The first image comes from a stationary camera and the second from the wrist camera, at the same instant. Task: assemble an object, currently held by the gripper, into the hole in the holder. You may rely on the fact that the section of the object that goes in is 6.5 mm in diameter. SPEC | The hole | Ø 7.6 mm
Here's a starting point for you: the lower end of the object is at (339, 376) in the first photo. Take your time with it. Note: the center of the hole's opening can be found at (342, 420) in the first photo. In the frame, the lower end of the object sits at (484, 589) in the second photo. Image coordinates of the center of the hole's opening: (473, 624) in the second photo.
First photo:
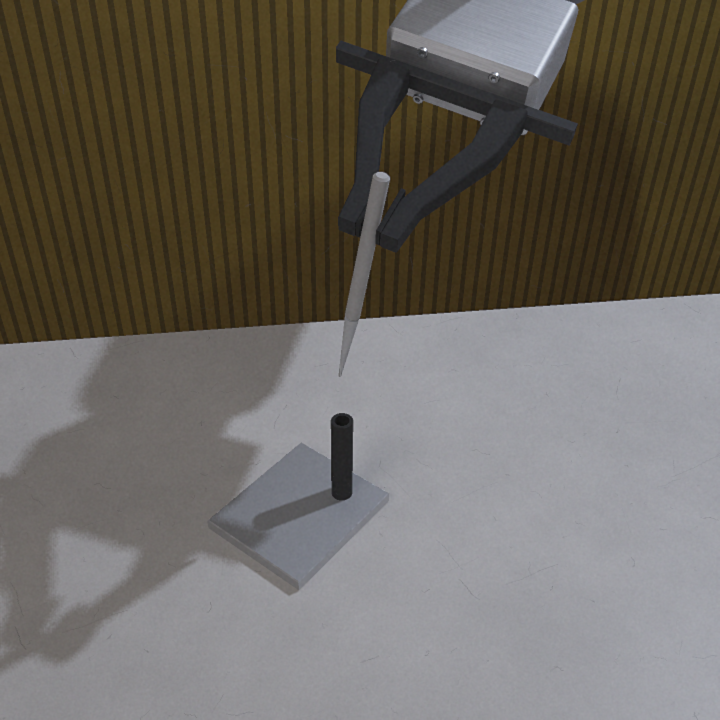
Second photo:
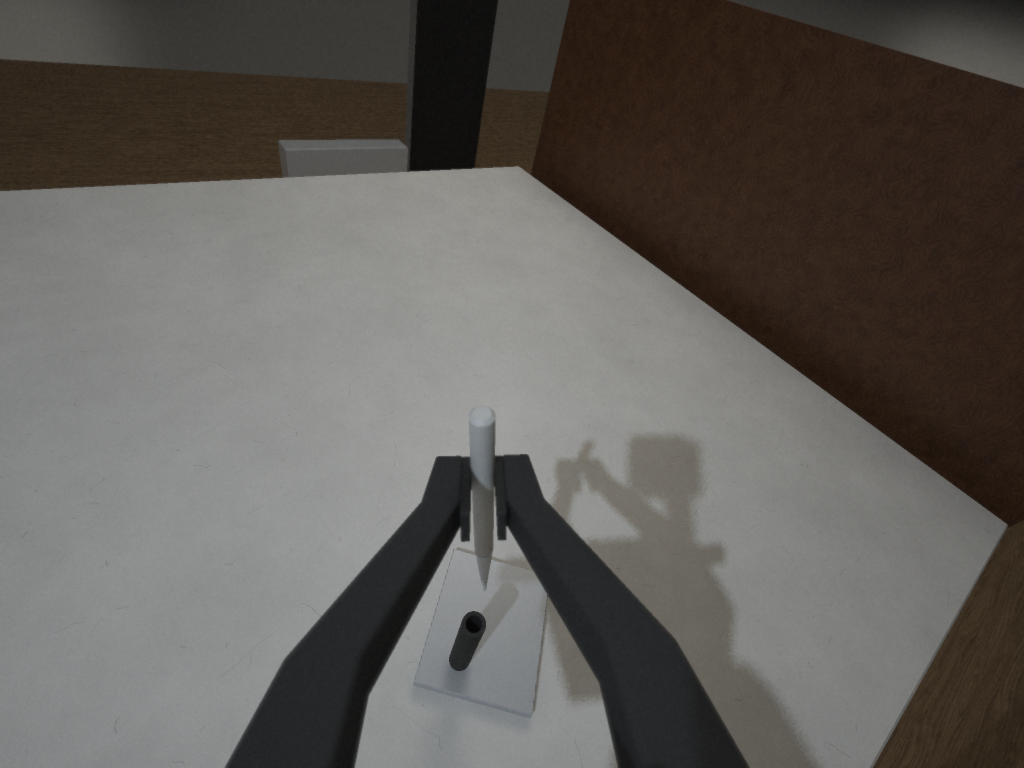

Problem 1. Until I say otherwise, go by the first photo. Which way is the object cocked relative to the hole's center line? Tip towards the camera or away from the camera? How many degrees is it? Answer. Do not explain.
away, 4°
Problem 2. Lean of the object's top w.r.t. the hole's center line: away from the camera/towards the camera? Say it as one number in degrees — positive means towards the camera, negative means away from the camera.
4
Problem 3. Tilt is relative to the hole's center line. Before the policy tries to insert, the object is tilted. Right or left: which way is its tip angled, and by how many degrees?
Left, 9 degrees
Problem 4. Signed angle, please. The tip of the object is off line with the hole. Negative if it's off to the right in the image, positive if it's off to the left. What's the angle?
9°
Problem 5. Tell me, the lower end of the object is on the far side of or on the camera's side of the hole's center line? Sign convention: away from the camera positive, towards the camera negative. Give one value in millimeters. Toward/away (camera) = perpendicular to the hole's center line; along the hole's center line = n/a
-3
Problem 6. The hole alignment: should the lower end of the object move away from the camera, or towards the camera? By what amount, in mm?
away, 3 mm
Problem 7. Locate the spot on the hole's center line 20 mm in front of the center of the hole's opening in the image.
(342, 390)
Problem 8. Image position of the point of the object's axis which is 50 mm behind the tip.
(357, 293)
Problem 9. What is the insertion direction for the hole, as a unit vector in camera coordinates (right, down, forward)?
[-0.01, 0.78, 0.63]
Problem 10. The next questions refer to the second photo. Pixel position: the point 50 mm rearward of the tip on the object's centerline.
(483, 530)
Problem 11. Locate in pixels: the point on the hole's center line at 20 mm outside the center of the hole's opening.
(480, 607)
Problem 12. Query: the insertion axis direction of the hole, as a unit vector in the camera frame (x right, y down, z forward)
[-0.20, 0.70, 0.68]
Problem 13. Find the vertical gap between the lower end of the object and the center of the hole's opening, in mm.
31 mm
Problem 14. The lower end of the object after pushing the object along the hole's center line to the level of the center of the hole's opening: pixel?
(473, 617)
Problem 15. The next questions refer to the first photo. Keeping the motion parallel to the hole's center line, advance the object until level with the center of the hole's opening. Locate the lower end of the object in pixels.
(339, 424)
